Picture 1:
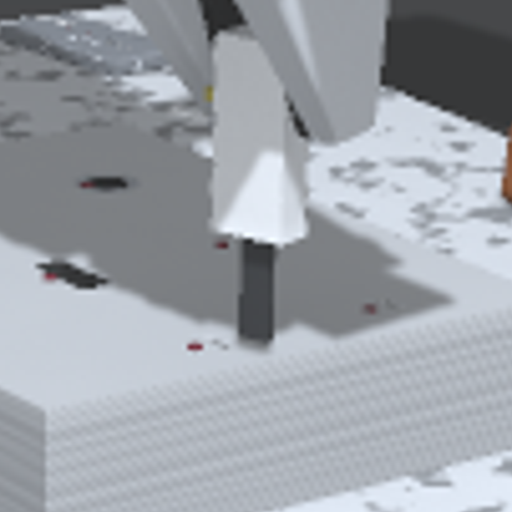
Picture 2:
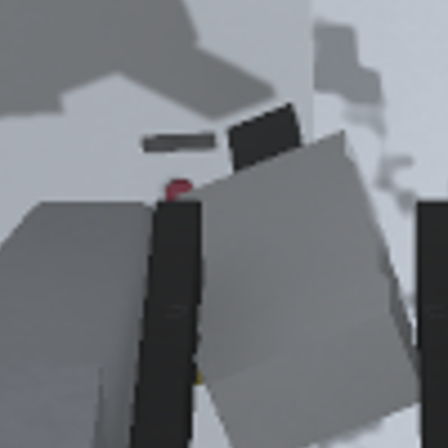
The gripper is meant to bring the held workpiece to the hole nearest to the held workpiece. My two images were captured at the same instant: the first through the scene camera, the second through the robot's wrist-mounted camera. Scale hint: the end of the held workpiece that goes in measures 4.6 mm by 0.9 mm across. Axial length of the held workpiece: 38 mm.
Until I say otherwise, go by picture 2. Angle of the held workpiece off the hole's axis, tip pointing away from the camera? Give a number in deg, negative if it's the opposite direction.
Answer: 1
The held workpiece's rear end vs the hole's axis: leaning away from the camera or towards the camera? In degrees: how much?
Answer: towards, 1°
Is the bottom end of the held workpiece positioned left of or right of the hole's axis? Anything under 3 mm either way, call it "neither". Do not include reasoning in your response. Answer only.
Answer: right
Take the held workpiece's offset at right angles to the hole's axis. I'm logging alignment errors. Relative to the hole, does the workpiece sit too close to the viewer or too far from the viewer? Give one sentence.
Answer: It sits too close to the viewer.
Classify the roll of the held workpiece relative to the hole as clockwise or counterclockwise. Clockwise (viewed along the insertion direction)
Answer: counterclockwise
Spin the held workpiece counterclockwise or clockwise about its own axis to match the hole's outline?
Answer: clockwise
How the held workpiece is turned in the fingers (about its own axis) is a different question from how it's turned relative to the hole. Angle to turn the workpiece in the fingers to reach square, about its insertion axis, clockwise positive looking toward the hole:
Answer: +21°
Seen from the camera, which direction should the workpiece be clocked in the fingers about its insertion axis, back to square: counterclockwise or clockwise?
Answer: clockwise
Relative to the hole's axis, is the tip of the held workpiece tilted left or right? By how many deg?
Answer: 0°
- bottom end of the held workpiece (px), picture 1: [255, 339]
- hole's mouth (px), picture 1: [218, 343]
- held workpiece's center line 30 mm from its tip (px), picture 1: [261, 103]
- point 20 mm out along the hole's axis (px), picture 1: [219, 189]
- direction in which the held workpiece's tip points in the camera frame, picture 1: [-0.05, 0.93, 0.37]
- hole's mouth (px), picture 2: [179, 143]
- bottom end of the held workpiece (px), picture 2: [261, 121]
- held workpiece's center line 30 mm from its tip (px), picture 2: [302, 320]
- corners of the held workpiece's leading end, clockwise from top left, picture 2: [225, 128], [291, 102], [296, 114], [230, 140]
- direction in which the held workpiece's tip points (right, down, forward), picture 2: [-0.10, -0.22, 0.97]
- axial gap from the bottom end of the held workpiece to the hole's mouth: 0.0017 m
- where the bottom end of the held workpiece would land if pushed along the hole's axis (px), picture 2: [259, 111]
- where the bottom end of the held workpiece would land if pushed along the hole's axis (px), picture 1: [255, 352]
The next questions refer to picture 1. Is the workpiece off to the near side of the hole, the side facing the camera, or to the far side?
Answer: near
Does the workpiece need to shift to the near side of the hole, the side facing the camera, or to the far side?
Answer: far
